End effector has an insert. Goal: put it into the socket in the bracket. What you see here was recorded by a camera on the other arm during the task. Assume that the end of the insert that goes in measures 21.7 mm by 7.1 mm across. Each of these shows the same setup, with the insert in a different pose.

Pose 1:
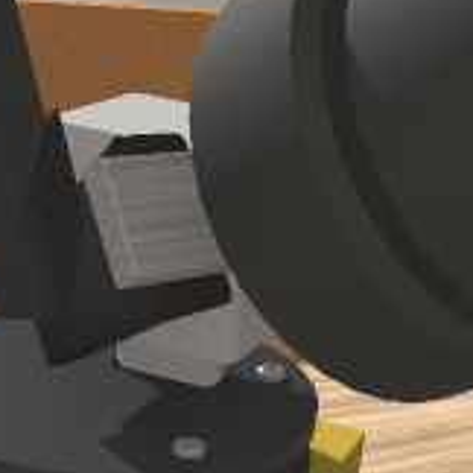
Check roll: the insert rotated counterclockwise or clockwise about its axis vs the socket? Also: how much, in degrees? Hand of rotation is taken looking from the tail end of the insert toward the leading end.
0.0°
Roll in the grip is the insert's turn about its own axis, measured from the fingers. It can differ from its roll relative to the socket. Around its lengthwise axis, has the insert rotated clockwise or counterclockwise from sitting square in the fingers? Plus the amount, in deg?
Counterclockwise, 27.6°
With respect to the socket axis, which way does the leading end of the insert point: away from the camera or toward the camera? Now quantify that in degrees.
0.0°
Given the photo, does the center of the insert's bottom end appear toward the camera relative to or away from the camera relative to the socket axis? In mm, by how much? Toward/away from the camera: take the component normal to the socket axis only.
0.0 mm
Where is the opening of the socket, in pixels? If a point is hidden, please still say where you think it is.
[169, 371]
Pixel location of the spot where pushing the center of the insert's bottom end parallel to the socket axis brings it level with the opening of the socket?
[169, 371]

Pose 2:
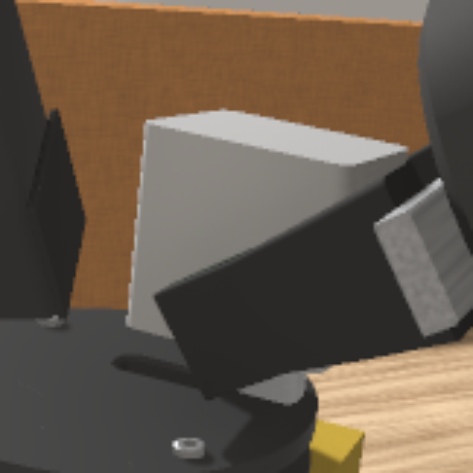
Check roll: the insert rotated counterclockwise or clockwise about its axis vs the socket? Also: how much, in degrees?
Clockwise, 3.6°
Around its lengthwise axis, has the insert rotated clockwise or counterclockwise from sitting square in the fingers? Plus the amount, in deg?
0.0°
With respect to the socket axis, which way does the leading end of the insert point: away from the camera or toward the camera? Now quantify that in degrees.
Toward, 3.7°
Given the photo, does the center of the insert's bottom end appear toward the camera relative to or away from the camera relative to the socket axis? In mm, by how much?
Toward, 7.0 mm
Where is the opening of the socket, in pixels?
[169, 371]
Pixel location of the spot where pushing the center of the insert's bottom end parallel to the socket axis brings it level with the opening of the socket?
[249, 393]

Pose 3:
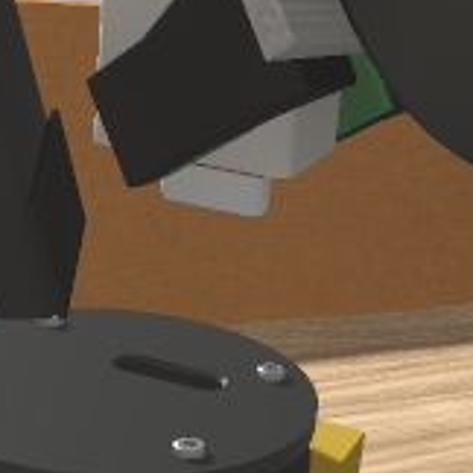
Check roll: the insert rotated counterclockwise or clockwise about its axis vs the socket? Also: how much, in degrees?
Counterclockwise, 2.9°
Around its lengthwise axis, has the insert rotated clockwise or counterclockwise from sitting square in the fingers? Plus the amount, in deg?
Counterclockwise, 20.1°
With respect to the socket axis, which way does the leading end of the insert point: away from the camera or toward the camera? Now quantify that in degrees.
0.0°
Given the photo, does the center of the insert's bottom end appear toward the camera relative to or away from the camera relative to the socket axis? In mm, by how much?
Away, 16.6 mm
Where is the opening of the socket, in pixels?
[169, 371]
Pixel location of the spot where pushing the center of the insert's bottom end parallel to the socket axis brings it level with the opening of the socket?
[202, 344]

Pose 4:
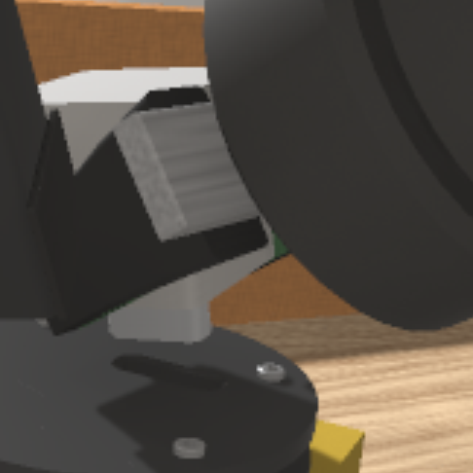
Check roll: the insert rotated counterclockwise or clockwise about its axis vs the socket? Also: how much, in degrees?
Clockwise, 5.3°
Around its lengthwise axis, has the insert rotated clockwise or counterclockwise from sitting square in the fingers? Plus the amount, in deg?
Counterclockwise, 11.0°
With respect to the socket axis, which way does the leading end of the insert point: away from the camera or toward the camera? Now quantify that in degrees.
Toward, 2.0°
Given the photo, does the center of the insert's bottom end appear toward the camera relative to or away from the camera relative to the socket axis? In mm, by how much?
Away, 5.0 mm
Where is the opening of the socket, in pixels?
[169, 371]
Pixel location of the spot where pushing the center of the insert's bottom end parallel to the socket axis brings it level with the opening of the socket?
[159, 361]

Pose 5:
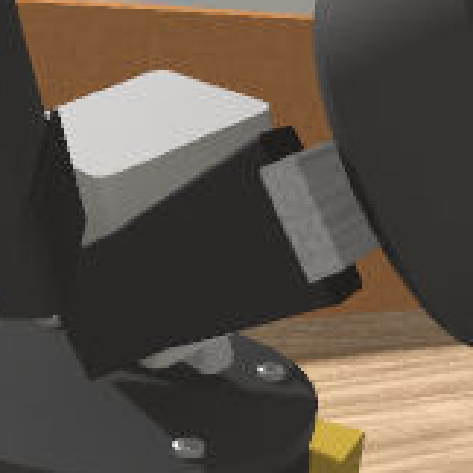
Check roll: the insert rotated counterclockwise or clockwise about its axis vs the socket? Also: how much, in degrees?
Clockwise, 34.0°
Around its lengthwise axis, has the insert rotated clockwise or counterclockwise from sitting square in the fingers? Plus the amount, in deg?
Clockwise, 32.9°
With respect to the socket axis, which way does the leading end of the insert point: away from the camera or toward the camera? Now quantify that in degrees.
Away, 8.8°
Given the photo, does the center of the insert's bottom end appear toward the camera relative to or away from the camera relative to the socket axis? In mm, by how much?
Away, 2.4 mm
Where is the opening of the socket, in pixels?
[169, 371]
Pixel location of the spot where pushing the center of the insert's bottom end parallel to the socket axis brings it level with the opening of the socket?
[193, 369]

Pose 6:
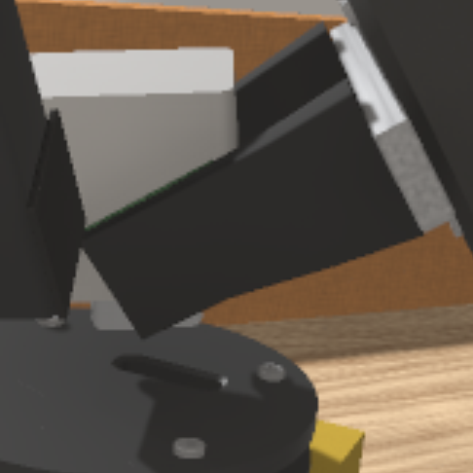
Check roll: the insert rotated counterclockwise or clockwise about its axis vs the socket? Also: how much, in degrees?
Counterclockwise, 22.4°
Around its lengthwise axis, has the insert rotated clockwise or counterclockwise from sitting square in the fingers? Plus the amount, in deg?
Clockwise, 0.1°
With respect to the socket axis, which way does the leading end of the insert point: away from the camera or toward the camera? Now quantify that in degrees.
Away, 2.9°
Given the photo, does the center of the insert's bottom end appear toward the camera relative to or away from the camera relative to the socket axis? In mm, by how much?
Away, 4.5 mm
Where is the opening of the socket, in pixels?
[169, 371]
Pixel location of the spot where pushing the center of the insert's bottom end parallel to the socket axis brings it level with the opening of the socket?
[146, 361]

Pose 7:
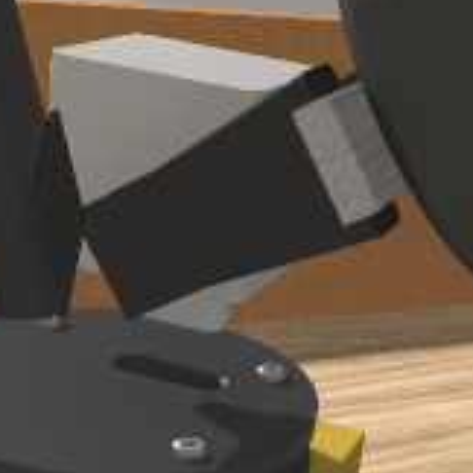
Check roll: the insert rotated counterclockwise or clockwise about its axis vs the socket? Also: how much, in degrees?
0.0°
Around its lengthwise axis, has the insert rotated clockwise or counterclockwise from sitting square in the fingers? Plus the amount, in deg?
0.0°
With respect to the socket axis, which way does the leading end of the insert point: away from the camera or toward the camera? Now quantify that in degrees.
0.0°
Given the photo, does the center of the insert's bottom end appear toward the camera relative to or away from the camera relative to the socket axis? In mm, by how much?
0.0 mm
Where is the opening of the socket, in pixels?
[169, 371]
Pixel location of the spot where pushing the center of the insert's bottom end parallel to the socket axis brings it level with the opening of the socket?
[169, 371]

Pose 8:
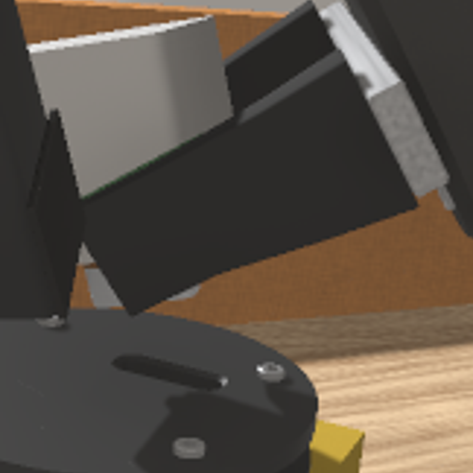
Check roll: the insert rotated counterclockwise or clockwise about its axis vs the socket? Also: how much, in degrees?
Counterclockwise, 6.4°
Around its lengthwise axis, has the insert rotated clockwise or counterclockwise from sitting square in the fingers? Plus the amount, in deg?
Clockwise, 16.0°
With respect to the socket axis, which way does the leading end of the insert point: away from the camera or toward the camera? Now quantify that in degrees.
Toward, 5.7°
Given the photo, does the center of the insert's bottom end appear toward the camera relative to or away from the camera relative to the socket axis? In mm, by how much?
Away, 2.1 mm
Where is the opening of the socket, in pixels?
[169, 371]
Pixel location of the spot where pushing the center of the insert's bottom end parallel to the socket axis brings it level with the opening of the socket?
[142, 365]
